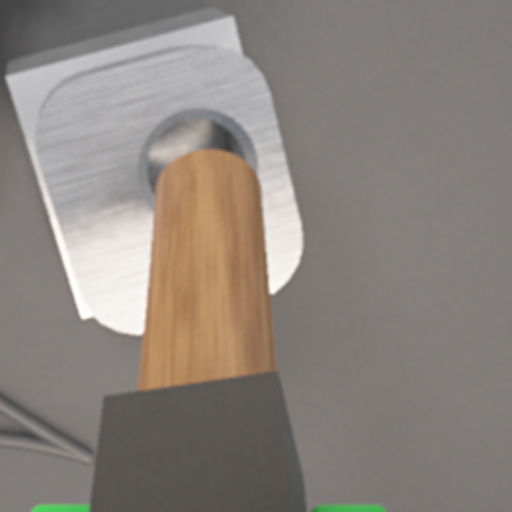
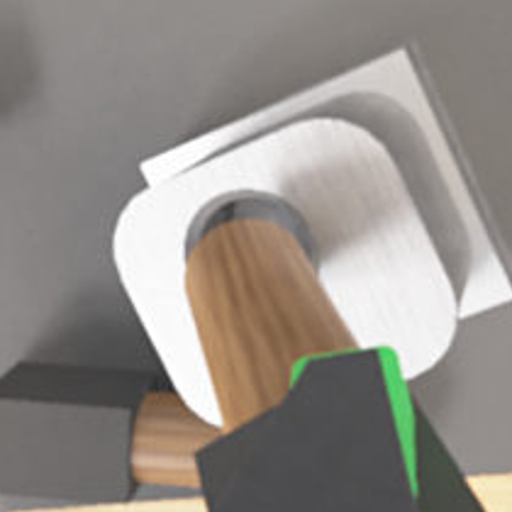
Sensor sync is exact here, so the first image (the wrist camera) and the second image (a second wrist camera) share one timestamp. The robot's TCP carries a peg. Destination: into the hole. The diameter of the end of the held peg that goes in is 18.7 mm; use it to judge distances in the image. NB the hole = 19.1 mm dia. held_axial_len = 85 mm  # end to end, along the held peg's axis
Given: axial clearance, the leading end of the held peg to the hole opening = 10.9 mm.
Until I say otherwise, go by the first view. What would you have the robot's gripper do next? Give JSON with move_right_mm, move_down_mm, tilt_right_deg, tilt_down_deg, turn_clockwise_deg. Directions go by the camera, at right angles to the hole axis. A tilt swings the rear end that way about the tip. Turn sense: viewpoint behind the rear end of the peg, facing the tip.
{"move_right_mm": 0.0, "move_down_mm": -2.7, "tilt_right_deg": 9, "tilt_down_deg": -26, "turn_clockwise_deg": 0}
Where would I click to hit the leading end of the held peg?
(208, 194)
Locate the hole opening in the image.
(198, 170)
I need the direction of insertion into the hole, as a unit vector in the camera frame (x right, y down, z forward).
[-0.18, -0.23, 0.96]
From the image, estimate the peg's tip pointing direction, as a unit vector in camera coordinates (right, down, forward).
[0.00, -0.63, 0.78]
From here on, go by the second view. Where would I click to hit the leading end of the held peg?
(245, 277)
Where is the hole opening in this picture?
(250, 257)
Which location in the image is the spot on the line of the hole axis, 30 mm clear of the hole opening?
(183, 325)
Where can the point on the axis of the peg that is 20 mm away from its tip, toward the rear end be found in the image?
(271, 335)
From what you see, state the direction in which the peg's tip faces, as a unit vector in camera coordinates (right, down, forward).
[-0.30, -0.29, 0.91]
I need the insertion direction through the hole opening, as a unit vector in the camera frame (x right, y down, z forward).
[0.17, -0.22, 0.96]
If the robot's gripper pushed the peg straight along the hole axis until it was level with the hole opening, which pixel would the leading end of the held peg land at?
(266, 255)
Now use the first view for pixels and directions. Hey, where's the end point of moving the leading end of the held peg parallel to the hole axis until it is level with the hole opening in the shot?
(198, 184)
